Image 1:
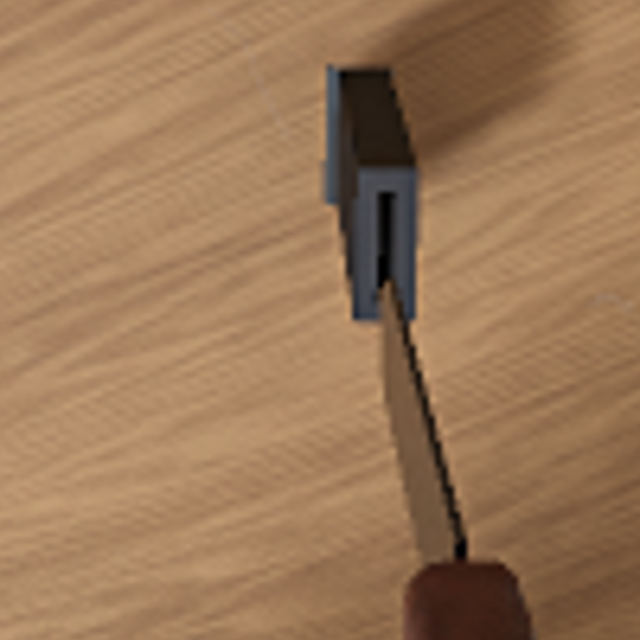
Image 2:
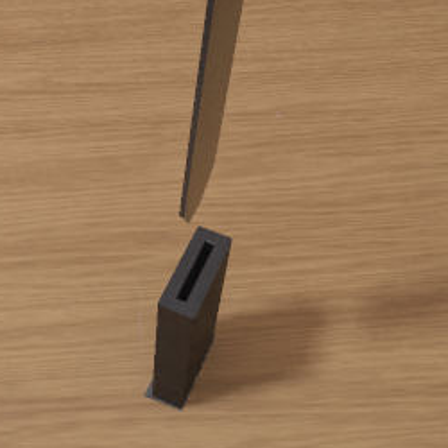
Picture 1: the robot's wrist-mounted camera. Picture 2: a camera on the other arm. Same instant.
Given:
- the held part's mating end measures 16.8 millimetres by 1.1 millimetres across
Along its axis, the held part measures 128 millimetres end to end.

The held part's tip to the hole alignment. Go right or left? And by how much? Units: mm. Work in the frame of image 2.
2.2 mm right

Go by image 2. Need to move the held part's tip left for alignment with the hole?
No
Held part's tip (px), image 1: [382, 310]
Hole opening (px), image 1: [386, 248]
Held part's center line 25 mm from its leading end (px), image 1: [404, 398]
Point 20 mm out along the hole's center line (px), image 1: [398, 307]
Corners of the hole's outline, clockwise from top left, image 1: [381, 192], [395, 192], [391, 303], [377, 303]
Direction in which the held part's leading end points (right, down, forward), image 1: [-0.07, -0.32, 0.95]
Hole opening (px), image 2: [196, 270]
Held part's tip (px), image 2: [193, 212]
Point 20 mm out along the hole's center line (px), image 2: [203, 217]
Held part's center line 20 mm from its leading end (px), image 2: [203, 147]
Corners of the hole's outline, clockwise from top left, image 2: [206, 240], [214, 243], [185, 301], [177, 297]
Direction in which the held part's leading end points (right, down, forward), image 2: [-0.06, 0.64, 0.77]
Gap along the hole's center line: 20.8 mm
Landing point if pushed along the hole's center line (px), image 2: [187, 267]
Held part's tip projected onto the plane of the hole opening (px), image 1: [371, 249]

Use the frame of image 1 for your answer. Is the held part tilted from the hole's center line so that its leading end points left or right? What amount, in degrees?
1 degree left
